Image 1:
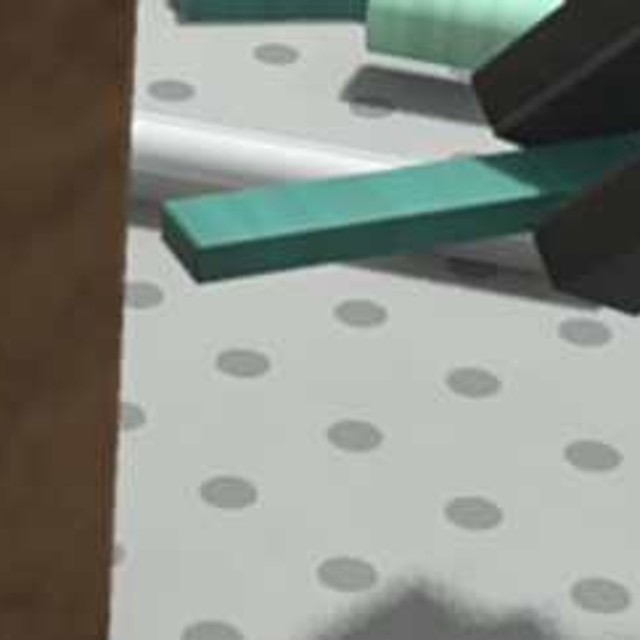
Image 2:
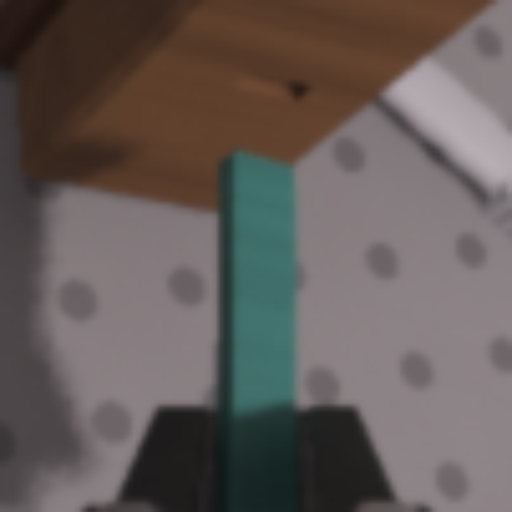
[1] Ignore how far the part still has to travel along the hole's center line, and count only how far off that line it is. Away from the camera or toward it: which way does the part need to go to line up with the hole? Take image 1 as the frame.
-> away
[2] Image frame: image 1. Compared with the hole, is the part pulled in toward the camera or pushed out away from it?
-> Pulled in
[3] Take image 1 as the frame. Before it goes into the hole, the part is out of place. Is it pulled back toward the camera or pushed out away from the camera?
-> Pulled back
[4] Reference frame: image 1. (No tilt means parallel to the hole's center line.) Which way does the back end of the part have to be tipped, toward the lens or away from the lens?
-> Away from the lens
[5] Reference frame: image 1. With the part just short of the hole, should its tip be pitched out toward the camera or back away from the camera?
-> Out toward the camera
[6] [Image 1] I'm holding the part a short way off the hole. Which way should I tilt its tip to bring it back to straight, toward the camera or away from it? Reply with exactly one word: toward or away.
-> toward
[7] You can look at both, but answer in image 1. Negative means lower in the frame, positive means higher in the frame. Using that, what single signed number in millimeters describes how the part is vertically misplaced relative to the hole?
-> -1.0 mm
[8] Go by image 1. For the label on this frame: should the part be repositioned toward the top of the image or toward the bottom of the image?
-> Top
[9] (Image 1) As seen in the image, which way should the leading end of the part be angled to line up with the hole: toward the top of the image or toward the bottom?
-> bottom
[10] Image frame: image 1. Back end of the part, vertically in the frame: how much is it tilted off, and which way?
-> 2°, down
